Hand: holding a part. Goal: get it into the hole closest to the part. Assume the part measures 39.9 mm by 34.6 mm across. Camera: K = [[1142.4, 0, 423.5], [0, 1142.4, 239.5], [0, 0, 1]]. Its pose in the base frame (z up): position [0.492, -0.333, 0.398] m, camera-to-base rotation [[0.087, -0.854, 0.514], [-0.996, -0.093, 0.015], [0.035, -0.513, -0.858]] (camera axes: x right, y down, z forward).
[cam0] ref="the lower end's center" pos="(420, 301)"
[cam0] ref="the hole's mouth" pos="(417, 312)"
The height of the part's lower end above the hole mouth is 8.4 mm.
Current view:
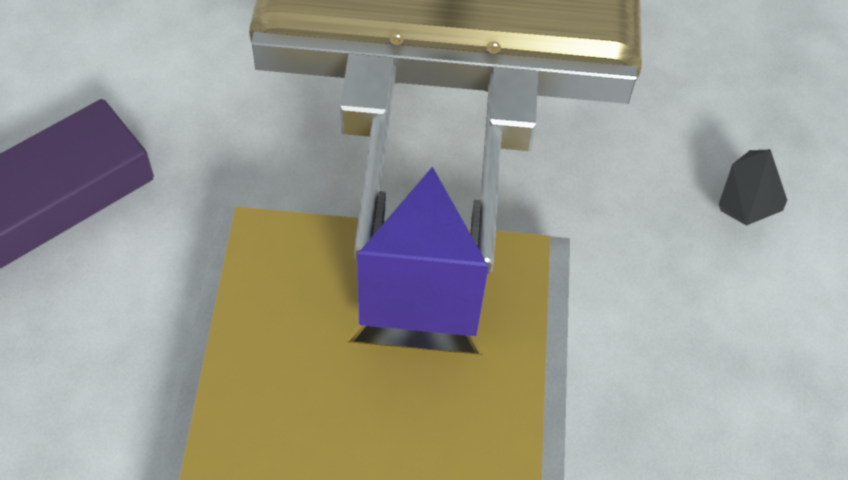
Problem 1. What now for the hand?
It's lined up and straight, so slide it straight in.
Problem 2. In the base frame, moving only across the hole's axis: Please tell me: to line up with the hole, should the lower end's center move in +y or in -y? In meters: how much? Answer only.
0.001 m +y
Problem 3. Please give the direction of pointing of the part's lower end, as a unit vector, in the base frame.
[0.00, 0.00, -1.00]
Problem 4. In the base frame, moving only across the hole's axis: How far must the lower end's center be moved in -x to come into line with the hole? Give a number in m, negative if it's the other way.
0.000
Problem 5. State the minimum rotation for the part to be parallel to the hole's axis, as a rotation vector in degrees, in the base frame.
[0, 0, 0]
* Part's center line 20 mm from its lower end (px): (422, 273)
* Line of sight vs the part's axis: 28°
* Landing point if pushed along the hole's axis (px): (419, 312)
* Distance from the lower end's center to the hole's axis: 0.001 m
